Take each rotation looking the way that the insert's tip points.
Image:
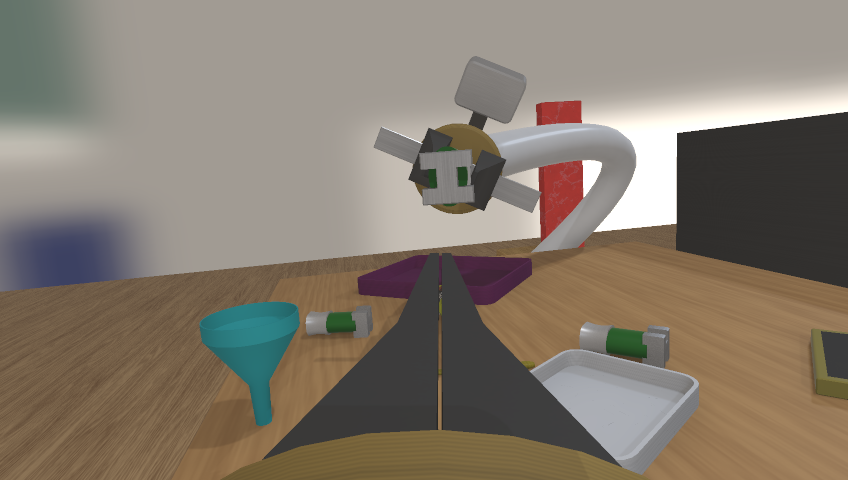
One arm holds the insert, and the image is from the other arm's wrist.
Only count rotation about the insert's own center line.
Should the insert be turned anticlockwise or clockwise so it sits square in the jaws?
Anticlockwise
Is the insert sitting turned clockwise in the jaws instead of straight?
Yes
